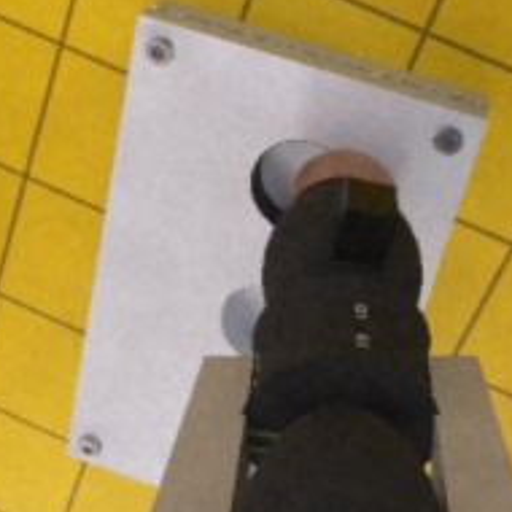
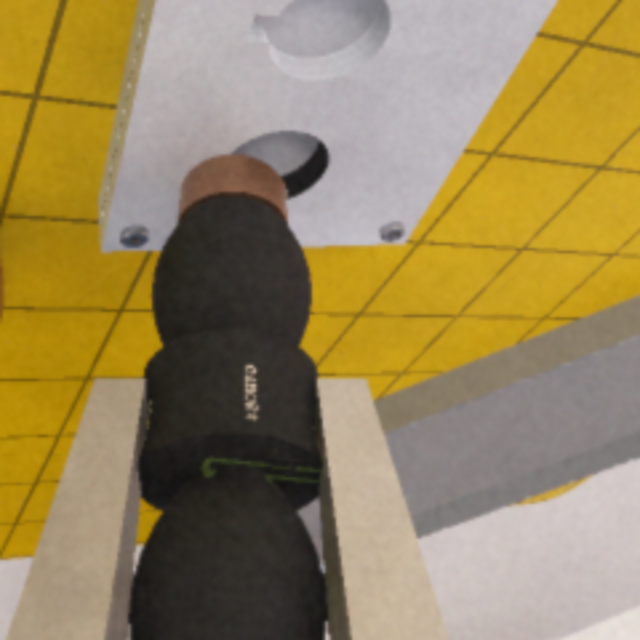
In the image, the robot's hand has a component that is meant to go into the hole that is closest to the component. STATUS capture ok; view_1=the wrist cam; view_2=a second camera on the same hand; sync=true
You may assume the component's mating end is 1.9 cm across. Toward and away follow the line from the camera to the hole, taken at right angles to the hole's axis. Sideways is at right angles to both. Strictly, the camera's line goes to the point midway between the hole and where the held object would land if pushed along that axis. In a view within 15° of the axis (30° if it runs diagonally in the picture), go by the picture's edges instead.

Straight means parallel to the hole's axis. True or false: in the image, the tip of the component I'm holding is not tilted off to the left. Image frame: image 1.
False
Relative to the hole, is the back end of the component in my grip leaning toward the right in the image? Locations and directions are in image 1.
Yes
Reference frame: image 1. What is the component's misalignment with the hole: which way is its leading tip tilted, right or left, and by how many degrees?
Left, 12 degrees
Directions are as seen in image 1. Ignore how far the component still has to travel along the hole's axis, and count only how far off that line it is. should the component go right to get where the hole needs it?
no
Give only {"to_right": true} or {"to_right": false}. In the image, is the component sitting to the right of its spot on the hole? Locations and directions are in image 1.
{"to_right": true}
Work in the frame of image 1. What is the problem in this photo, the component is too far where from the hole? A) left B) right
B
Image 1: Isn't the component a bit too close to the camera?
Yes
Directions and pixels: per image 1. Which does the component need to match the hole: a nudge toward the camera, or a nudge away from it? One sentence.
It needs a nudge away from the camera.
